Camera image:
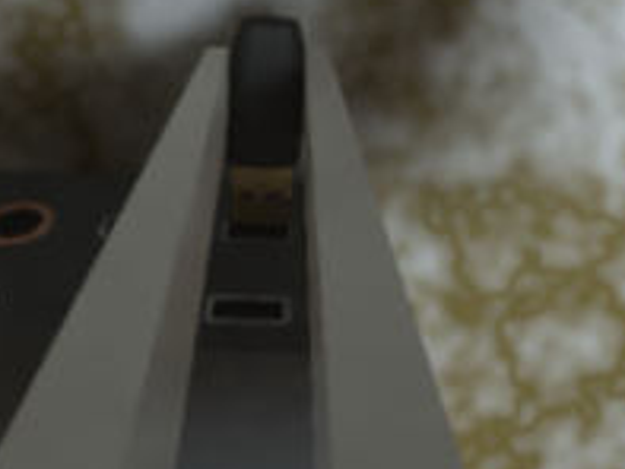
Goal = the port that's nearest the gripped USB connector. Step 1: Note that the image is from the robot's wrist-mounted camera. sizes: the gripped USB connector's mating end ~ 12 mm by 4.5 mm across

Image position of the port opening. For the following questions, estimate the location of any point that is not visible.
[257, 231]

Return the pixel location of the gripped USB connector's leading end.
[258, 218]

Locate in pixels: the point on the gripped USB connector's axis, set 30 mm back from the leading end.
[267, 69]

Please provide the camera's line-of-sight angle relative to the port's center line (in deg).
59°

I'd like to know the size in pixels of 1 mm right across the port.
5.0

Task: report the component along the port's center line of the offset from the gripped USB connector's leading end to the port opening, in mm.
2.0 mm

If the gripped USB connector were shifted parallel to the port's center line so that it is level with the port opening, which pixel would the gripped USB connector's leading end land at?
[258, 228]

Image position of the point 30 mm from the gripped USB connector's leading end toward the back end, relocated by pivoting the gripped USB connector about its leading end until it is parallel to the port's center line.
[264, 69]

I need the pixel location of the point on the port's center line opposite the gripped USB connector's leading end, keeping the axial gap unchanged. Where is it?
[258, 220]
